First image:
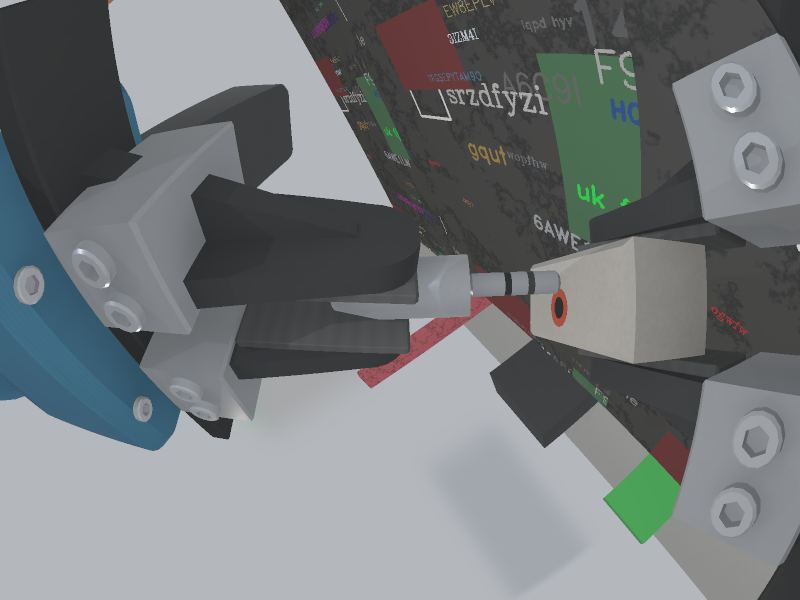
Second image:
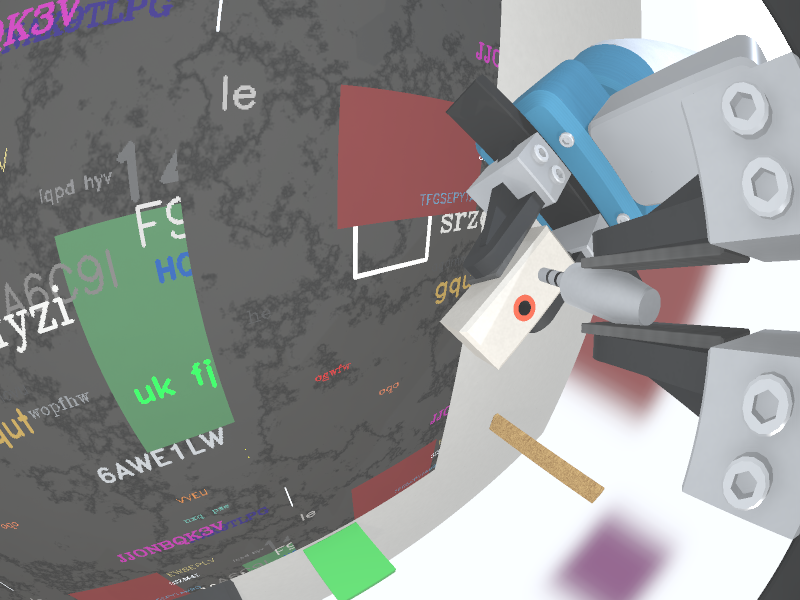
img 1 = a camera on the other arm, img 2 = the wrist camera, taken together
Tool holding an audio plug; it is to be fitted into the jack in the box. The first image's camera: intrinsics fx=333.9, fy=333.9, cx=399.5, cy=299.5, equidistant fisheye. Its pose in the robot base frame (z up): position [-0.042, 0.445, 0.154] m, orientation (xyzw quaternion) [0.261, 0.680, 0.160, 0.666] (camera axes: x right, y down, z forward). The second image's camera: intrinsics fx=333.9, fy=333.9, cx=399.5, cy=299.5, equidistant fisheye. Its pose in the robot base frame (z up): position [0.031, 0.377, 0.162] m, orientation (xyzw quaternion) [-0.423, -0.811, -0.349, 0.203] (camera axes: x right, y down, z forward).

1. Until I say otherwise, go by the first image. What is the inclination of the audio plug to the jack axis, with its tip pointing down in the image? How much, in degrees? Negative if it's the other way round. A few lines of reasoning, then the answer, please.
Tip at (558, 281)
20 mm back along its center line: (428, 287)
If it were straight, that would be at (428, 280)
The difference has a component of 5.9 px down in the image
At about 6.86 px/mm, that's 5.9 / 6.86 = 0.9 mm
Its tail end leans asin(0.9 / 20) = 3° that way, so its tip points up in the image
So: -3

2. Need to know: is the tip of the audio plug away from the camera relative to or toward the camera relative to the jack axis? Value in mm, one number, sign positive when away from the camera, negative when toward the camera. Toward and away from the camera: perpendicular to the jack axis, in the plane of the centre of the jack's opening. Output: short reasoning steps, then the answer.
The first image: tip at (558, 281), jack at (558, 307)
The second image: tip at (542, 274), jack at (524, 308)
Let g be the gap along the axis, d the offset away from the first image's camera, and s the offset downward in the first image
s ≈ -4.2 mm
In the first image it looks 0.1 mm out along the axis: 0.9 g + 0.43 d + 0.02 s = 0.1
In the second image it looks -9.0 mm across the axis (down is positive): 0.85 d + 0.52 s = -9.0
Solving: g = 4.0 mm, d = -8.0 mm
So: -8.0

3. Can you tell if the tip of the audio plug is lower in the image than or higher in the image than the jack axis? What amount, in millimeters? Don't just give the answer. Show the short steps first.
Tip at (558, 281), jack at (558, 307)
Gap along the axis ≈ 4.0 mm
Pushed straight in, it lands at (580, 282)
Its miss has a component of 25.3 px up in the image
Scale that way ≈ 6.03 px/mm
Offset = 25.3 / 6.03 = 4.2 mm
So: 4.2 mm higher

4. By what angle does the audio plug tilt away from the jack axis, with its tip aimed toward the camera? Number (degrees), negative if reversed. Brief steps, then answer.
If it were straight, the audio plug would be seen about 65° from end-on
It's seen about 71° from end-on
Its tail end leans 71 - 65 = 6° away from the camera, so its tip points toward the camera
So: +6
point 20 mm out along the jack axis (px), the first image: (449, 308)
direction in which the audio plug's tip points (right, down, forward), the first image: [0.99, -0.04, -0.15]
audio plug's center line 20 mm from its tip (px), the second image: (595, 289)
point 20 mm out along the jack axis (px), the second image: (575, 319)
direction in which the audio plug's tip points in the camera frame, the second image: [-0.15, -0.22, 0.97]
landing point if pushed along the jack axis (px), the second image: (533, 273)

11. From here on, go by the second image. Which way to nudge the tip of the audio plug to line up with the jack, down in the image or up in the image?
down
